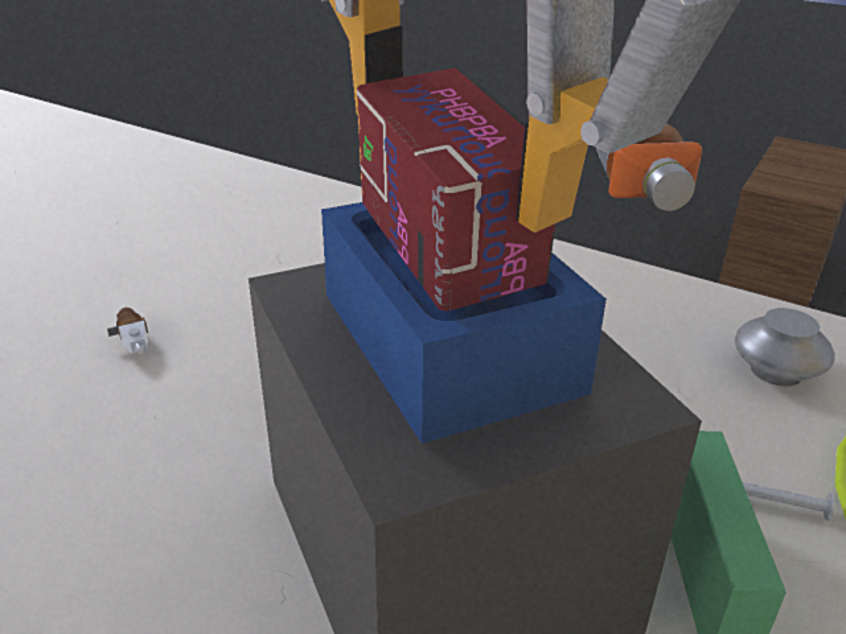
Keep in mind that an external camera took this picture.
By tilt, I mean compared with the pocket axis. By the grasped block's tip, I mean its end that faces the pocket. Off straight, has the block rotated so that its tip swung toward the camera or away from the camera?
Away from the camera

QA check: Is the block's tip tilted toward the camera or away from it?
The tip is tilted 6° away from the camera.

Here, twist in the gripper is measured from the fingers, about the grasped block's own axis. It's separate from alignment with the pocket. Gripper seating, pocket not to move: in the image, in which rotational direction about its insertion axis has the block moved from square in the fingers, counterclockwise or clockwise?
Clockwise

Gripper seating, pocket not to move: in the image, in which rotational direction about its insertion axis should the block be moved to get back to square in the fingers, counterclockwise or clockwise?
Counterclockwise

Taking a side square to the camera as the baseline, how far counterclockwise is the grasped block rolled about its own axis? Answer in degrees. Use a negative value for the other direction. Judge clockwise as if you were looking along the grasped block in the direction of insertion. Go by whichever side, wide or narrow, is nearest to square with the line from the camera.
26

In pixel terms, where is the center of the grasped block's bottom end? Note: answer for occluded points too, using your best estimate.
[449, 239]

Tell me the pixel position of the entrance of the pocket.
[450, 249]

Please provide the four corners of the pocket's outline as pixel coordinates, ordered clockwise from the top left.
[353, 215], [459, 195], [564, 290], [439, 319]

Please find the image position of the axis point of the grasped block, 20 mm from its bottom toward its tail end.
[451, 174]

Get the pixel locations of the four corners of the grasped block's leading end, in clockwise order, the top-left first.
[360, 200], [455, 179], [551, 283], [441, 313]

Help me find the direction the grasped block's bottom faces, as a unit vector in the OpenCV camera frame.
[0.00, 0.77, 0.64]

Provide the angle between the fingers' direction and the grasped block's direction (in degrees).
0

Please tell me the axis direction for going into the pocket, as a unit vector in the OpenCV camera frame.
[-0.01, 0.83, 0.56]

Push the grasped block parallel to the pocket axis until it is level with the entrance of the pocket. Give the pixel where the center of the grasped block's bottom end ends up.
[448, 250]
